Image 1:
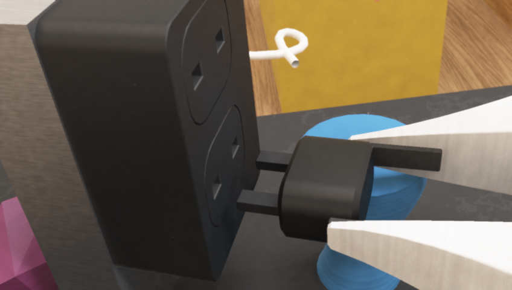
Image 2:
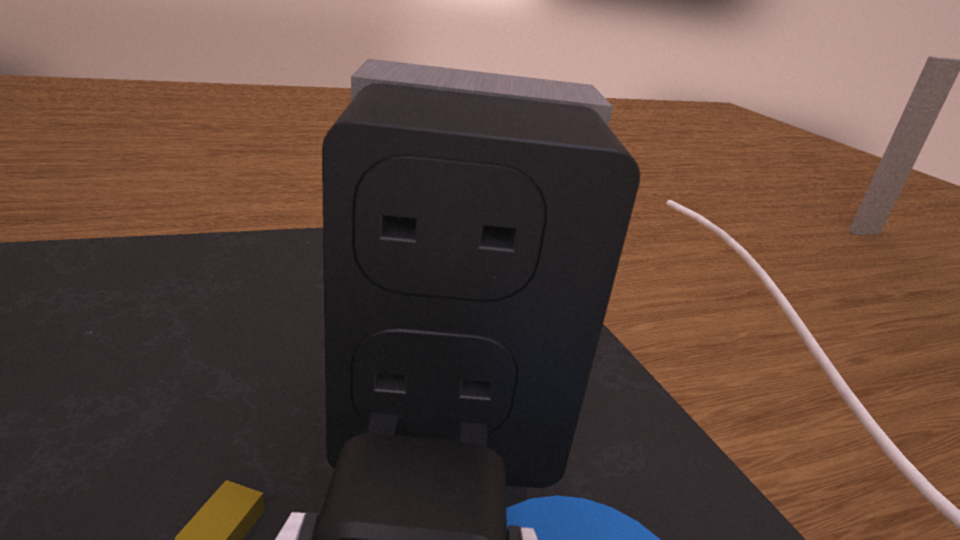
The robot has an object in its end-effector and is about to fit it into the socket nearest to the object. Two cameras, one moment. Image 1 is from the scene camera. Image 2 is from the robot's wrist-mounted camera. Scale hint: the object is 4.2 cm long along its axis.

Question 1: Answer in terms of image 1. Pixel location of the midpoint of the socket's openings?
(226, 164)
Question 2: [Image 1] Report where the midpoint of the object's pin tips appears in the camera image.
(248, 178)
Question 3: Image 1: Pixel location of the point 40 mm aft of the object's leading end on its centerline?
(362, 192)
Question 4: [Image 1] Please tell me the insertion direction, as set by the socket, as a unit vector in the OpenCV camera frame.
[-0.96, -0.09, 0.26]
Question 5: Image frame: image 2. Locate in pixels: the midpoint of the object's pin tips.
(429, 423)
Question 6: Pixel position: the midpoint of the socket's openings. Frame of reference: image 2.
(433, 386)
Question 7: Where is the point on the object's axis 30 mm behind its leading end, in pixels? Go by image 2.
(414, 526)
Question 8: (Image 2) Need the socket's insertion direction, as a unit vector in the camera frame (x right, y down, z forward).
[-0.02, -0.48, 0.88]
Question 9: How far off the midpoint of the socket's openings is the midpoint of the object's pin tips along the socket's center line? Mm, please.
7.7 mm
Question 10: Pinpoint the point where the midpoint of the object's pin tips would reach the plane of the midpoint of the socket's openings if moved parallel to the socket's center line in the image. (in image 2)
(431, 402)
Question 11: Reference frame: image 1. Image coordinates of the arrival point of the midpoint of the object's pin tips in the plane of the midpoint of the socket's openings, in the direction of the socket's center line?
(228, 176)
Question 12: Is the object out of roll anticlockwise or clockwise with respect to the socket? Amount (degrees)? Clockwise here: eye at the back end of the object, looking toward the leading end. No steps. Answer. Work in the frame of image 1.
0°
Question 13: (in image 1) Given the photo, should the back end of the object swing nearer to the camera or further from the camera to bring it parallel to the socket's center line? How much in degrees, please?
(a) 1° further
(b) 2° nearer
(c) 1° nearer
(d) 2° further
d
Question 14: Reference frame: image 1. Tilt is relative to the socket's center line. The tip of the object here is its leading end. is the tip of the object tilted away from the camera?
yes
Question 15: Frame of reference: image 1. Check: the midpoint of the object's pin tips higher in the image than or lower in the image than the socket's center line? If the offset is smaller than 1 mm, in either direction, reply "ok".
lower
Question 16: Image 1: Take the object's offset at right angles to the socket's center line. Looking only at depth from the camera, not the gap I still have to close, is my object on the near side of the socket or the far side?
It's on the far side.
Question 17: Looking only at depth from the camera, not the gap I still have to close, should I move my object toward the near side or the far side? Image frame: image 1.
Toward the near side.
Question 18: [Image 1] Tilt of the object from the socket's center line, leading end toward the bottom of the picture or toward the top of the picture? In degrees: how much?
up, 1°
